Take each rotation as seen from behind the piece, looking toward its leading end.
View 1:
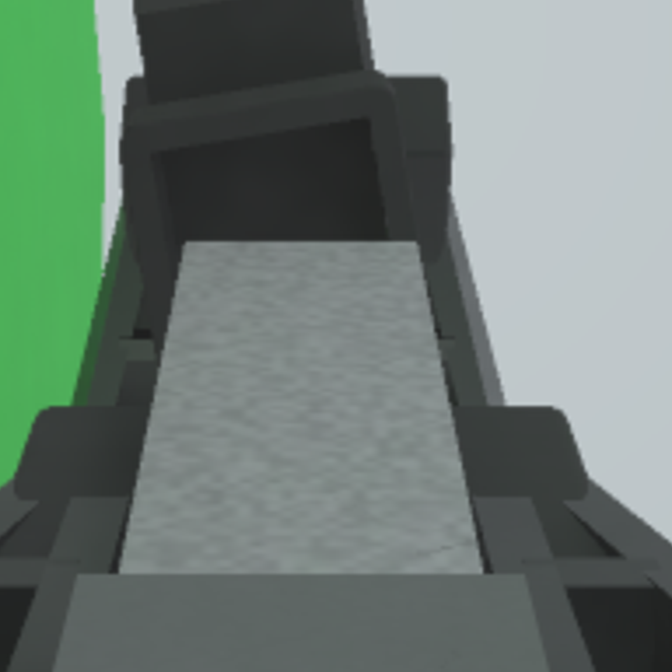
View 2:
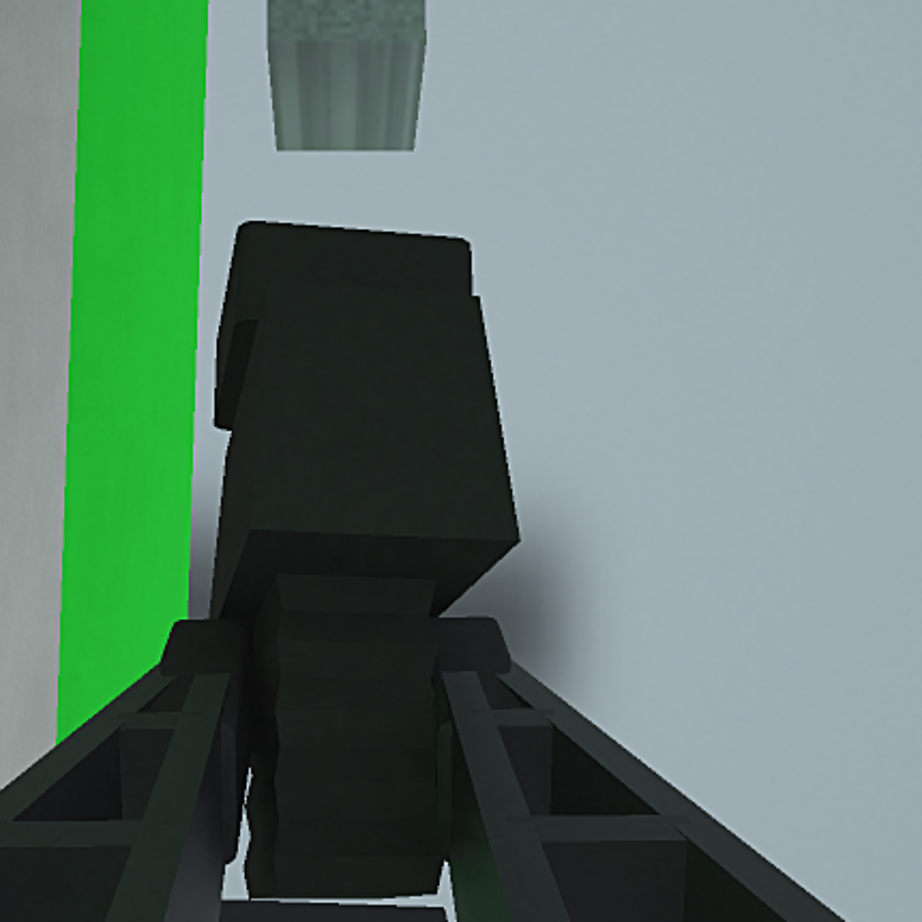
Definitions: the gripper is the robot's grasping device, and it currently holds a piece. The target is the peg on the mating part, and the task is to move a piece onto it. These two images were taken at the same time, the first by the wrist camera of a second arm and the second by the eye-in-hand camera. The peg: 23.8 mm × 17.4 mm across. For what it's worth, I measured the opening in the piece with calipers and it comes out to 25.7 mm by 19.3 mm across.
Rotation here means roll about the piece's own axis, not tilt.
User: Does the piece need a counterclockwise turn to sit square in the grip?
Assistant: Yes
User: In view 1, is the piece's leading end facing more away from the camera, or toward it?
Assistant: Toward
